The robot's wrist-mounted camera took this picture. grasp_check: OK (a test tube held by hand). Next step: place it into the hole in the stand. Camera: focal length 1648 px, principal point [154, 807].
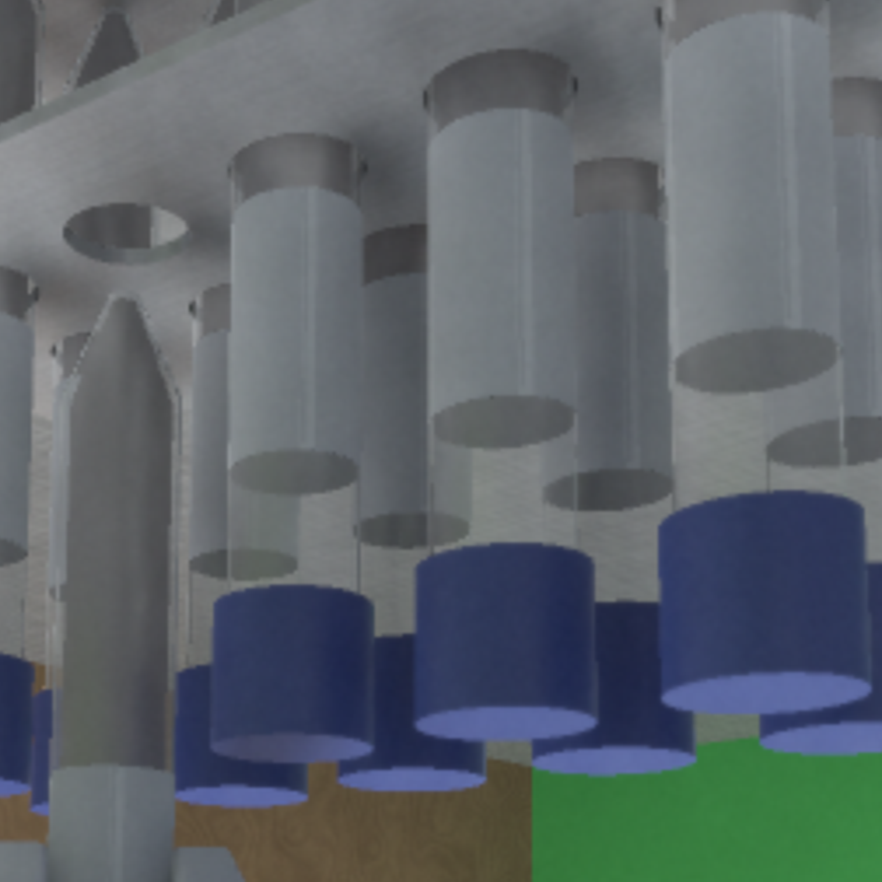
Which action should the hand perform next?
It's lined up and straight, so push it straight in.
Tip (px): [124, 296]
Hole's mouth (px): [126, 235]
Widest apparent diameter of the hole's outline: 127 px
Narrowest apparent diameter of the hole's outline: 62 px
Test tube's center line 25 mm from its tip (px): [118, 529]
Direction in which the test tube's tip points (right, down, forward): [0.02, -0.99, 0.14]
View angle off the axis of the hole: 62.8°
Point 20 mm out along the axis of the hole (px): [122, 419]
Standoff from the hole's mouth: 6.7 mm
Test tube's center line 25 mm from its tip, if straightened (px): [118, 529]
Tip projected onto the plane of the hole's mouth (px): [126, 235]
